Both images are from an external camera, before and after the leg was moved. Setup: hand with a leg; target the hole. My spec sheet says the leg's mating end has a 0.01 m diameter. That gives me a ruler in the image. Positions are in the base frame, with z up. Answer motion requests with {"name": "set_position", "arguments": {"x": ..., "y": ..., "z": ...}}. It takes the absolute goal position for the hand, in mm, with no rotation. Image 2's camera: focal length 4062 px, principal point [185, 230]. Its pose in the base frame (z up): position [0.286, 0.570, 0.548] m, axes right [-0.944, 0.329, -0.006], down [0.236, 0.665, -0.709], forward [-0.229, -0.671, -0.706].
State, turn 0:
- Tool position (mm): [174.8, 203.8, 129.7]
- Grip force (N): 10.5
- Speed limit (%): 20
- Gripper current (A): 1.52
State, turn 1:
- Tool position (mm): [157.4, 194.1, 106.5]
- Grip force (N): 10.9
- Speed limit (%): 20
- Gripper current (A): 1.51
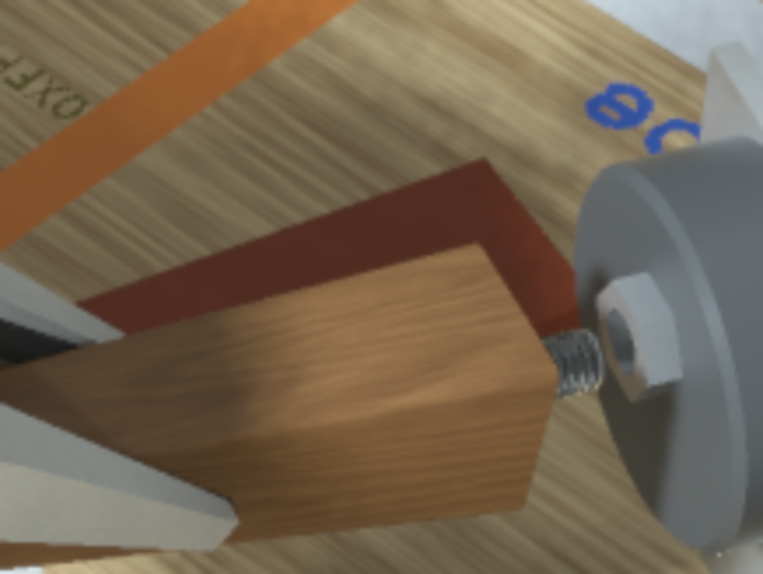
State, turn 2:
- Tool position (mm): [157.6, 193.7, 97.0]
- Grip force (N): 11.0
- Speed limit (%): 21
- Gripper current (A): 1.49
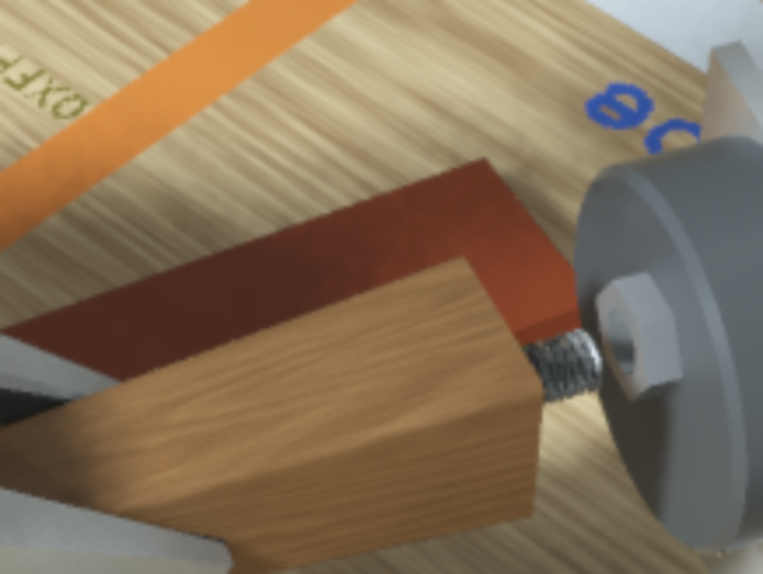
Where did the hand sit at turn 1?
[157.4, 194.1, 106.5]
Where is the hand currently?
[157.6, 193.7, 97.0]
